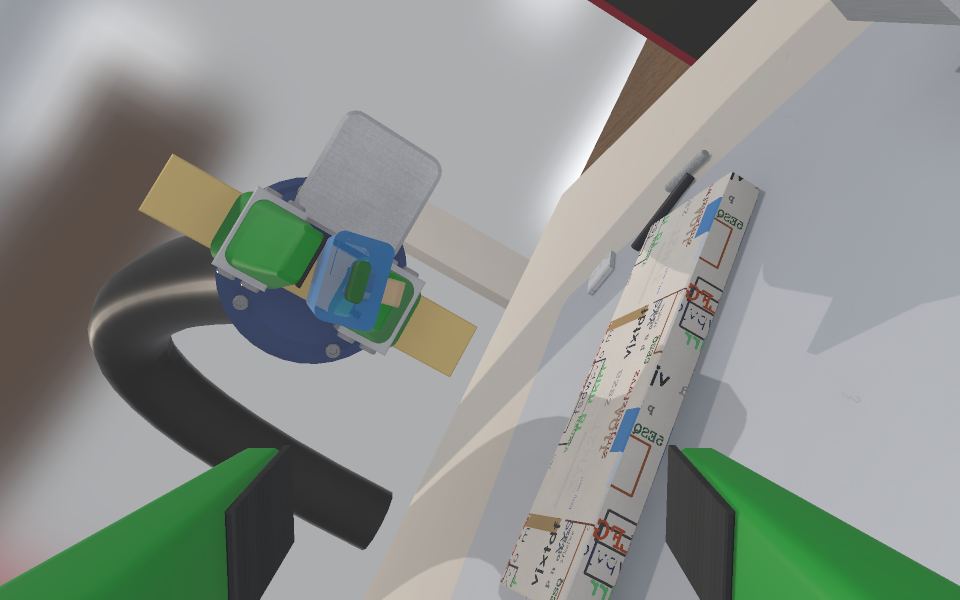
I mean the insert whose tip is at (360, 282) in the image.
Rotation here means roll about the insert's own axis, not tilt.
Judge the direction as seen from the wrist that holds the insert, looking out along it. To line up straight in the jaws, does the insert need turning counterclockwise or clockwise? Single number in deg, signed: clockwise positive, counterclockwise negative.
-14
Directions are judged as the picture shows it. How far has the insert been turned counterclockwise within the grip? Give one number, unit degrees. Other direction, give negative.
14
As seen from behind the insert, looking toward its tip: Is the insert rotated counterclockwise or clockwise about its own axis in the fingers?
Clockwise
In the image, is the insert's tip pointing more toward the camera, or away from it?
Toward
